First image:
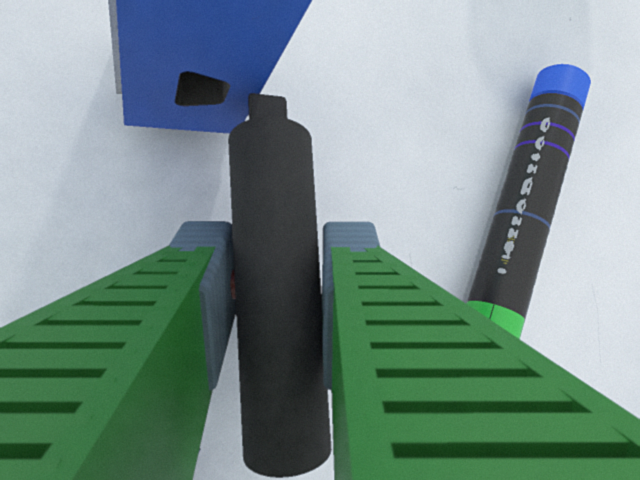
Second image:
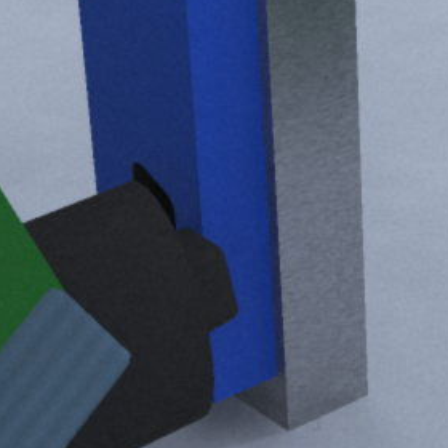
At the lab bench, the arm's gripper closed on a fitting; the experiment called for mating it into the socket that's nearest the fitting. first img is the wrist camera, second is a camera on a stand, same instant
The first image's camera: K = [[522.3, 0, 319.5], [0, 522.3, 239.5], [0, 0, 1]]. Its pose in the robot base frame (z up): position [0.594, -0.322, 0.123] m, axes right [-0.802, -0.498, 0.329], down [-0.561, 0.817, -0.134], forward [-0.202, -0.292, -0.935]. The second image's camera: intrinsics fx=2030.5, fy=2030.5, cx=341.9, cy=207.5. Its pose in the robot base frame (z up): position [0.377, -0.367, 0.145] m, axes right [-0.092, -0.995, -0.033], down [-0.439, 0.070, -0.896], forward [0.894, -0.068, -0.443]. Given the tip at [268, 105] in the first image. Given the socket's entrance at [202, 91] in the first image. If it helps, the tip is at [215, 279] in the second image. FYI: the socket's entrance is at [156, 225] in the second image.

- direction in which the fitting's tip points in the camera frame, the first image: [-0.06, -0.99, 0.11]
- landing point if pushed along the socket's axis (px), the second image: [217, 278]

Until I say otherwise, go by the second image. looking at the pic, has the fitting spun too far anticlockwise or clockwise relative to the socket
anticlockwise

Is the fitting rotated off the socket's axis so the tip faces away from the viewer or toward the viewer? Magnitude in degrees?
1° away
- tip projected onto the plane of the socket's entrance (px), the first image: [268, 103]
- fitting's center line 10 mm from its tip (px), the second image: [149, 308]

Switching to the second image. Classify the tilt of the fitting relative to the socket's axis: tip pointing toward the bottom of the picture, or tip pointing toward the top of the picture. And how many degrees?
2° up

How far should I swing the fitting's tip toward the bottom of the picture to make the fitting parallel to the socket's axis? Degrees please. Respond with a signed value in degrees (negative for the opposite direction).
2
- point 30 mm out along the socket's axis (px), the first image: [203, 255]
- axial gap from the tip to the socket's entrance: 0 mm

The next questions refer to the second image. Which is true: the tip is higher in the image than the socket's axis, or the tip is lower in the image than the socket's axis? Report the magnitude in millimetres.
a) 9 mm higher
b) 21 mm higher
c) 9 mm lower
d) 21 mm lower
c

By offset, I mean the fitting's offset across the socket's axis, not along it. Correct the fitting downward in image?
No

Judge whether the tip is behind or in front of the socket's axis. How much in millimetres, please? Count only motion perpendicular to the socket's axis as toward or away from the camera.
10 mm in front

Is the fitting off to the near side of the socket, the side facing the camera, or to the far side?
near
